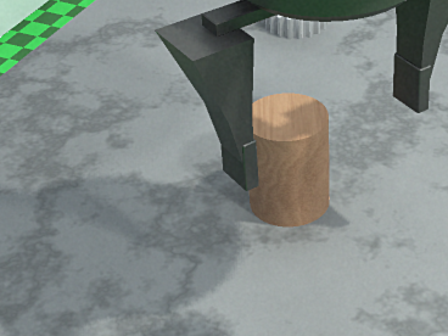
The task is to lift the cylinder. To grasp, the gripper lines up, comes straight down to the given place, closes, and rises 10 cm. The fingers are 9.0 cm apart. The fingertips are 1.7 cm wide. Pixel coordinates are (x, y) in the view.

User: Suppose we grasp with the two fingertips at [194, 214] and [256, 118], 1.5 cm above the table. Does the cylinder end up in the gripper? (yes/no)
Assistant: no
